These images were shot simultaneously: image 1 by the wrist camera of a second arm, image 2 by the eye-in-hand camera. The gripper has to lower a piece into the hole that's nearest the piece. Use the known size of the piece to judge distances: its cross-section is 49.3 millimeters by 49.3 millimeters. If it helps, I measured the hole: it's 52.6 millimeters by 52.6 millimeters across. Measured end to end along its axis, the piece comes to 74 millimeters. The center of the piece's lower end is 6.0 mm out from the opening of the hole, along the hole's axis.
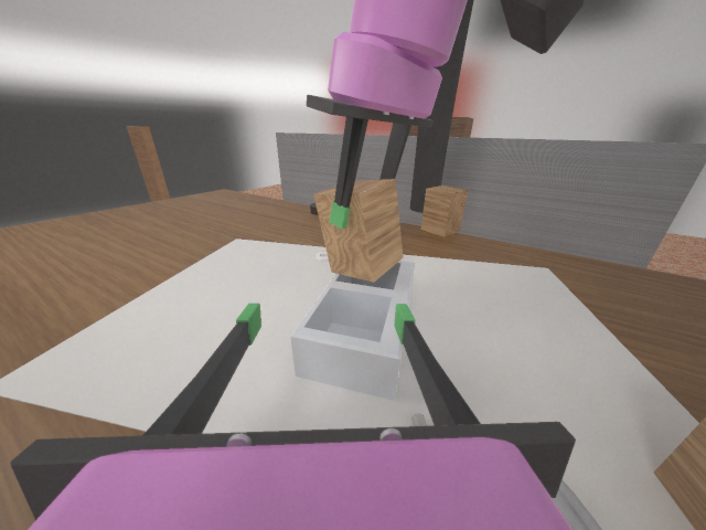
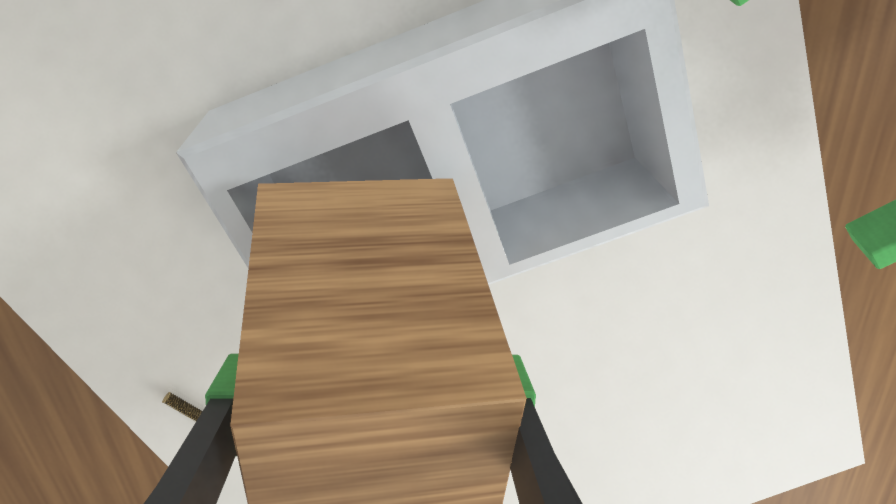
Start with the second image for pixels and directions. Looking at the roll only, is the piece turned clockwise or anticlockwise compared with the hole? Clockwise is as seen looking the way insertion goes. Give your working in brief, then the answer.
Across its leading end, its midline runs from (268, 260) to (446, 251)
Matched to the hole, that would run from (278, 286) to (441, 224)
So it's rolled about 23° clockwise
Answer: clockwise
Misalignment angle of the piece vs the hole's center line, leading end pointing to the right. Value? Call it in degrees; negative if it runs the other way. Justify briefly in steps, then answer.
Leading end at (359, 255)
50 mm back along its center line: (373, 396)
If it were straight, that would be at (352, 372)
The difference has a component of 23.1 px to the right
At about 4.68 px/mm, that's 23.1 / 4.68 = 4.9 mm
Its rear end leans asin(4.9 / 50) = 6° that way, so its leading end points to the left
Answer: -6
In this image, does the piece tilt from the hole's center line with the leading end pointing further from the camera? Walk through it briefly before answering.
Leading end at (359, 255)
50 mm back along its center line: (373, 396)
If it were straight, that would be at (352, 372)
The difference has a component of 26.1 px further from the camera
At about 3.6 px/mm, that's 26.1 / 3.6 = 7.2 mm
Its rear end leans asin(7.2 / 50) = 8° that way, so its leading end points nearer to the camera
Answer: no
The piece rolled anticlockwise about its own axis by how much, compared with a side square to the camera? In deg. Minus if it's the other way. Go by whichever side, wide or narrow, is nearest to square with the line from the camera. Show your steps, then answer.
Across its leading end, its midline runs from (268, 260) to (446, 251)
Square to the camera, that would run from (268, 264) to (446, 247)
So it's rolled about 4° clockwise
Answer: -4
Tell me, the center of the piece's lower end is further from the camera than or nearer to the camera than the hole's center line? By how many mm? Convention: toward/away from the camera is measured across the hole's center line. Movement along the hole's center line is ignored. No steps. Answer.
2.9 mm further
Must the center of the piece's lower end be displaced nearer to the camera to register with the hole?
yes
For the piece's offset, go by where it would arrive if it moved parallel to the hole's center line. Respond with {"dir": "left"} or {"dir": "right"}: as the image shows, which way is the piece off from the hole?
{"dir": "right"}
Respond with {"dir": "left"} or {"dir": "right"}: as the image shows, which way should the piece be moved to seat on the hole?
{"dir": "left"}
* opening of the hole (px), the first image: (370, 271)
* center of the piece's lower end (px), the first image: (367, 265)
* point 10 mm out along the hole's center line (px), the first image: (370, 262)
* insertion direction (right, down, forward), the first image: [-0.02, 0.90, 0.44]
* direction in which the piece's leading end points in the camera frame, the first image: [0.16, 0.90, 0.42]
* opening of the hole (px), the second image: (357, 236)
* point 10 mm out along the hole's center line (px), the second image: (355, 253)
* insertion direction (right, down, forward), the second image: [-0.09, -0.49, 0.87]
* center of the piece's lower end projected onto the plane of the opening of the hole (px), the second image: (359, 245)
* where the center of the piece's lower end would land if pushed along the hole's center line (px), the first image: (367, 270)
